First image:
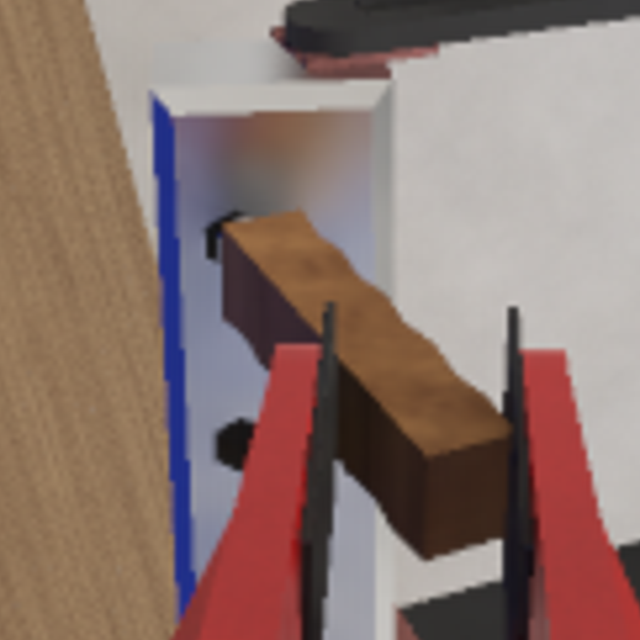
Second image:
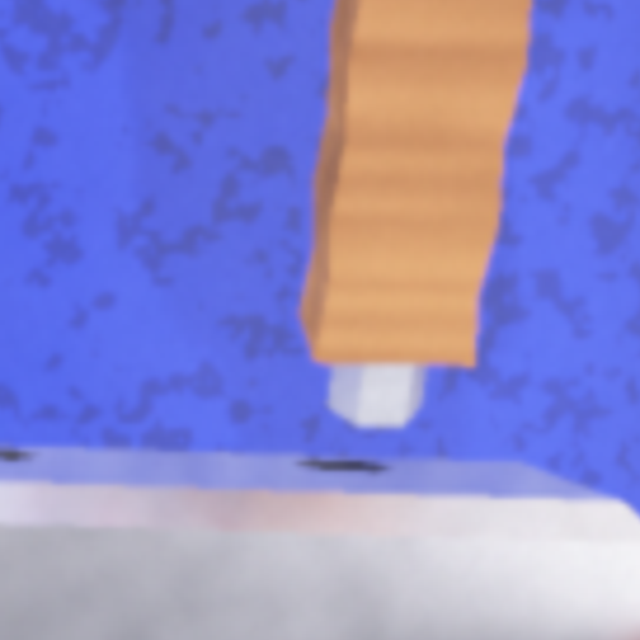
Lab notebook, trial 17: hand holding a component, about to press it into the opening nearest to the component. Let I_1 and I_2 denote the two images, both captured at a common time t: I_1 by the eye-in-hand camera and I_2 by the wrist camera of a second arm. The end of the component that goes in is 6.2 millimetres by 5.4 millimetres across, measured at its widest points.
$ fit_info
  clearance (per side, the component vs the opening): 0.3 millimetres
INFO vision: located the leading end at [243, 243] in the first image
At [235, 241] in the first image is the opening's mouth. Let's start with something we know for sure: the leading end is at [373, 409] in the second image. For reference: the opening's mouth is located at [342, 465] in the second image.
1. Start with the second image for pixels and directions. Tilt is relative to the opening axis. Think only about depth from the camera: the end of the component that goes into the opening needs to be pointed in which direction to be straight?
Toward the camera
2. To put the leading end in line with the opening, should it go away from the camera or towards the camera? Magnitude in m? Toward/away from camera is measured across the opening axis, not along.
away, 0.0004 m
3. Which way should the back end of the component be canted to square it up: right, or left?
It should be canted left.
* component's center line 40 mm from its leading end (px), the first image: [429, 451]
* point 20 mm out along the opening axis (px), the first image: [239, 337]
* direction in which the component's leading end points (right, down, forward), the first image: [-0.45, -0.32, 0.84]
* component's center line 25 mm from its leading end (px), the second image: [427, 20]
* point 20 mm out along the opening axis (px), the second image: [365, 160]
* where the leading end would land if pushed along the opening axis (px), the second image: [369, 467]
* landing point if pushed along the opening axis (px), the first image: [242, 226]
